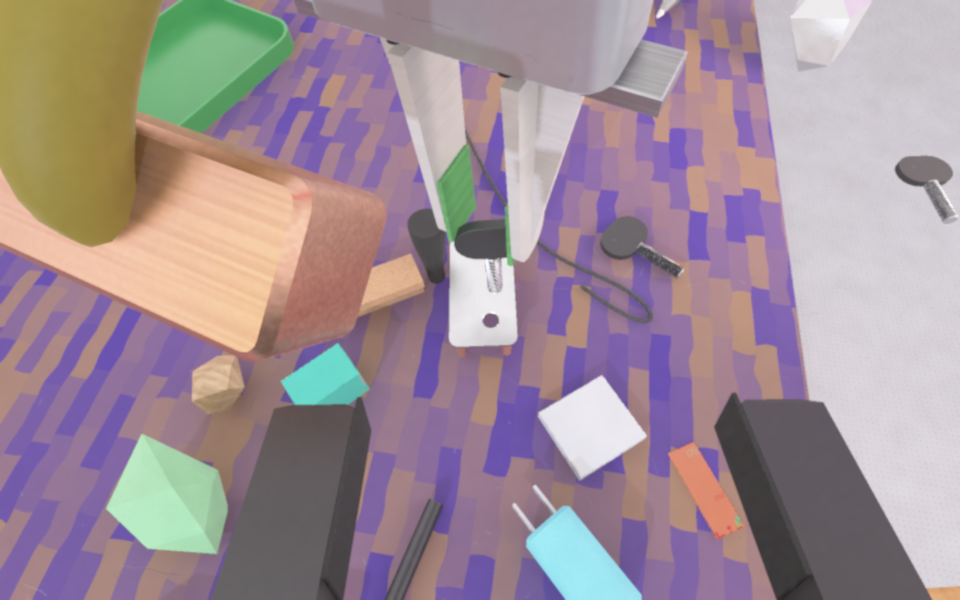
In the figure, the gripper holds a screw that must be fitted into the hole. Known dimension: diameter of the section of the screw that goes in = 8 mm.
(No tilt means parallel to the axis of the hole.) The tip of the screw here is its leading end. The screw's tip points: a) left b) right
b
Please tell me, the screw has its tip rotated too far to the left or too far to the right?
Too far to the right.
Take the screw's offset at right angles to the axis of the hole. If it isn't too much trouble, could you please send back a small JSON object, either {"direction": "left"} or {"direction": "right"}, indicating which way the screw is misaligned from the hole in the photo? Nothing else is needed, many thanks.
{"direction": "right"}
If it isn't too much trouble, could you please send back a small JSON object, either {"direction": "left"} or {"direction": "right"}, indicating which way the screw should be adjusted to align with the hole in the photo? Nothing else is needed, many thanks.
{"direction": "left"}
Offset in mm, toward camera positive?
-5 mm
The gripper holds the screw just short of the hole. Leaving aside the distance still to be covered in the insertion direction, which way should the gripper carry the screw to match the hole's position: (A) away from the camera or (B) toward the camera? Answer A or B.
B
